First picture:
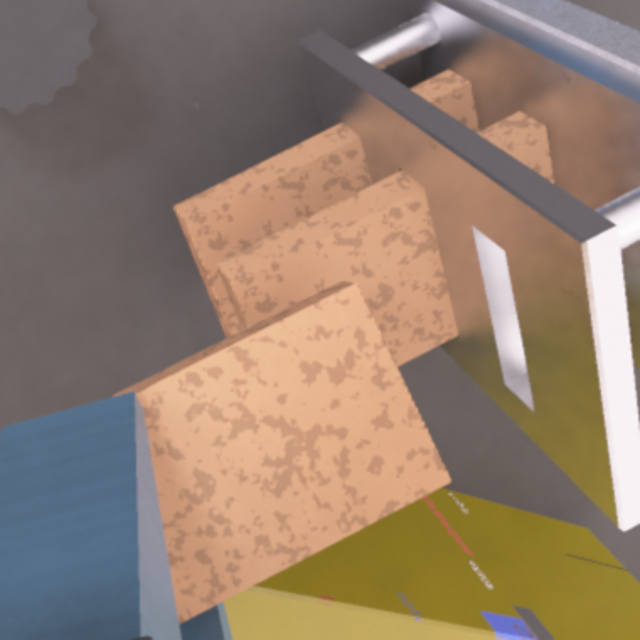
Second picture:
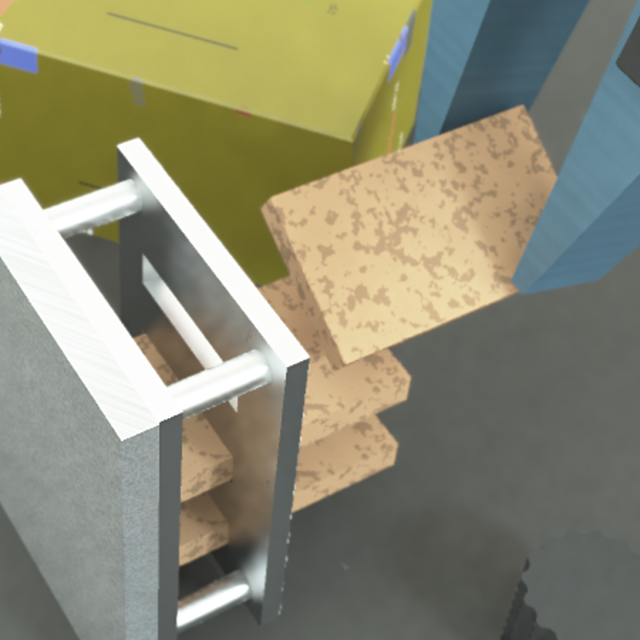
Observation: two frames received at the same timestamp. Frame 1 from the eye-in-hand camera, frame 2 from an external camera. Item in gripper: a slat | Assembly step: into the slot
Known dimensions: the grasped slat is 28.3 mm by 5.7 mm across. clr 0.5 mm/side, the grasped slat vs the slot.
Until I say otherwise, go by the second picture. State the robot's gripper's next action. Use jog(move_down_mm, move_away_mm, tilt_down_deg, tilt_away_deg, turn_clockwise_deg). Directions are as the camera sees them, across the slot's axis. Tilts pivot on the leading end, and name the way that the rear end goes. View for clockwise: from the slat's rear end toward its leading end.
jog(0.0, -0.2, 0, 1, 31)
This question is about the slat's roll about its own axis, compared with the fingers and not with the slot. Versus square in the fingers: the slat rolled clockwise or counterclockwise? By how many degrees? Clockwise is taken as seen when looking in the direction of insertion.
Counterclockwise, 31 degrees
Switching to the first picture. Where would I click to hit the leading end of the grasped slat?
[396, 378]
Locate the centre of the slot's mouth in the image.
[504, 322]
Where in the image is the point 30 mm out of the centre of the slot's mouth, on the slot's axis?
[302, 427]
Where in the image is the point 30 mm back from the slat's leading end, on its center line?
[191, 483]
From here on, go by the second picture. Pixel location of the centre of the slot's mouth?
[211, 321]
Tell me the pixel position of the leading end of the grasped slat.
[301, 285]
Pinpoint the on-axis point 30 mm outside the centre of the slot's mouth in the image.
[376, 254]
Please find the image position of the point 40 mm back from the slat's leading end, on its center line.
[508, 202]
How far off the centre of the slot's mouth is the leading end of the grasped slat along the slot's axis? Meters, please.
0.0161 m
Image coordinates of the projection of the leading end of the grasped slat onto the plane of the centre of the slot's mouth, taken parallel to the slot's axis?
[211, 321]
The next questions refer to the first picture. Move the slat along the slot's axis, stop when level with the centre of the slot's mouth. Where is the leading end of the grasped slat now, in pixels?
[504, 323]
